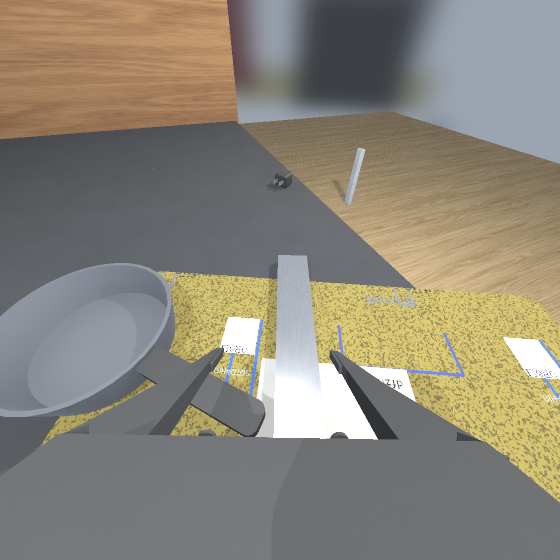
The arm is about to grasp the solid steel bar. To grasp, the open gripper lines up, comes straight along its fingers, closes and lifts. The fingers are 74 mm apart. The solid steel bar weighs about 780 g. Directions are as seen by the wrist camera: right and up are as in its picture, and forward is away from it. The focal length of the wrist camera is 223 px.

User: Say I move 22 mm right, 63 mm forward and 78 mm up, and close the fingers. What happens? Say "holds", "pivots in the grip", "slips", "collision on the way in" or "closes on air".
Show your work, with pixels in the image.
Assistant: Open fingertips: [262, 251] and [337, 253]
Their height above the table: 64 mm
Way in: clear.
Between the pads: nothing. They close 69 mm to the side of it.
Answer: closes on air
